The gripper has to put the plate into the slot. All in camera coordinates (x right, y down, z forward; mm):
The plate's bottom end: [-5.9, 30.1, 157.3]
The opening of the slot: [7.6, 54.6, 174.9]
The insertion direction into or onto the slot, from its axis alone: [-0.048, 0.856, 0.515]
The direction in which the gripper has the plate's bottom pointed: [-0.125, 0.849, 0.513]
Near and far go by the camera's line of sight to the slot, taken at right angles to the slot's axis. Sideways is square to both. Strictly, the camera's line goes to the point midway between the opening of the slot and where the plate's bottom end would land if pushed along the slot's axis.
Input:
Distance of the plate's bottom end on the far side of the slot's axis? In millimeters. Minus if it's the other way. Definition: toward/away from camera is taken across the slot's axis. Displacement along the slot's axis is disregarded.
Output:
-3
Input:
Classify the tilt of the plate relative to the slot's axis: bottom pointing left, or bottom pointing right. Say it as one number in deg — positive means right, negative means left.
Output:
-4
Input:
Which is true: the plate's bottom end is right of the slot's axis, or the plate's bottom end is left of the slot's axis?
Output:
left
